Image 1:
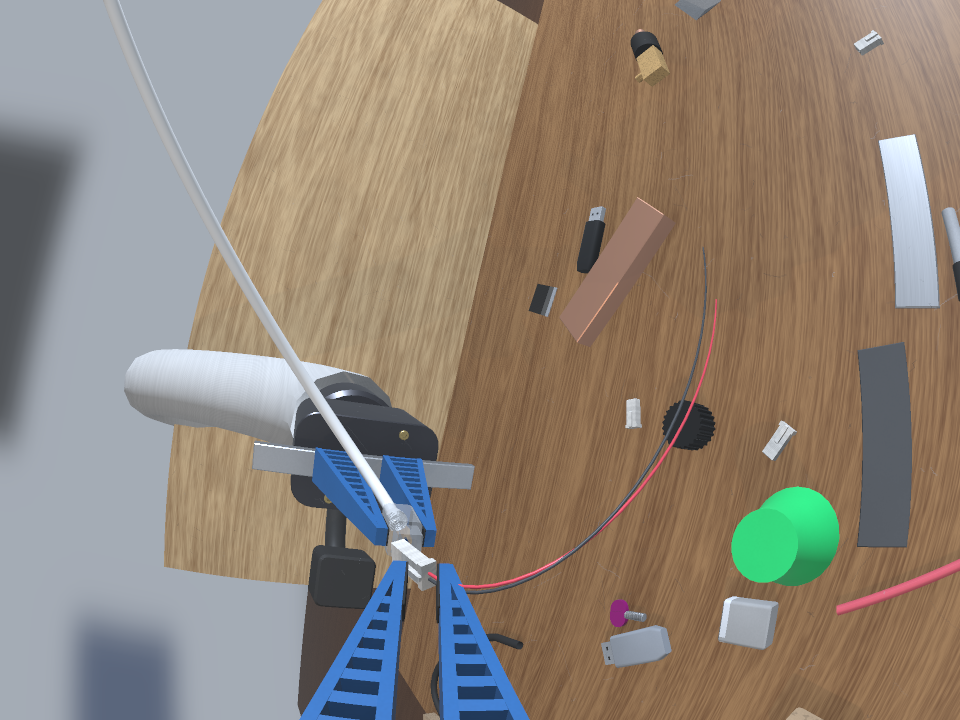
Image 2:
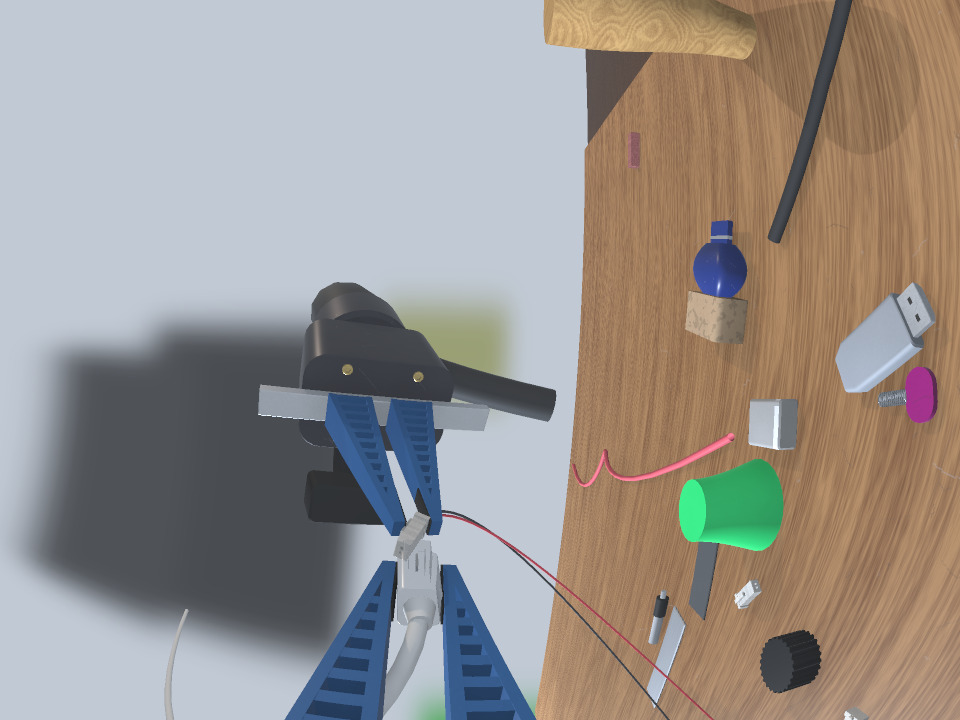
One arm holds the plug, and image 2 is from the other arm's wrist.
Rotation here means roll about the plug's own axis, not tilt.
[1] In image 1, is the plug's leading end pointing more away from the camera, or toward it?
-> Away
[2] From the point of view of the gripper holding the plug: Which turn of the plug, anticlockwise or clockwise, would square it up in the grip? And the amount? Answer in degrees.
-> 5.0° clockwise
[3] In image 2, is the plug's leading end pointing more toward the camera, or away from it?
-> Toward
